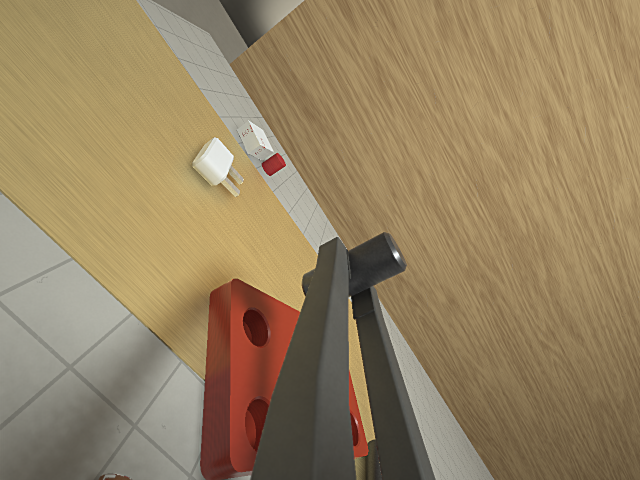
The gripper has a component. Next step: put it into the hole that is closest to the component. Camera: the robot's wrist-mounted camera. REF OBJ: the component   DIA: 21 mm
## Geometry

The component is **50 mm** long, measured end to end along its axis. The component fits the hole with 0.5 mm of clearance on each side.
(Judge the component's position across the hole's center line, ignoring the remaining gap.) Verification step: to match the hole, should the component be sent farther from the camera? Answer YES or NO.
YES

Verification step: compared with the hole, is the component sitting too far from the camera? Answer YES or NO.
NO

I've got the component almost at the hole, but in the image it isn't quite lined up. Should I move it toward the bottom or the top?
bottom

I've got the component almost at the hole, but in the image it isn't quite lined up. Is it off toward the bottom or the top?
top

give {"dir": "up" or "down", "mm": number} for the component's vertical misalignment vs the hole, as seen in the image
{"dir": "up", "mm": 4}
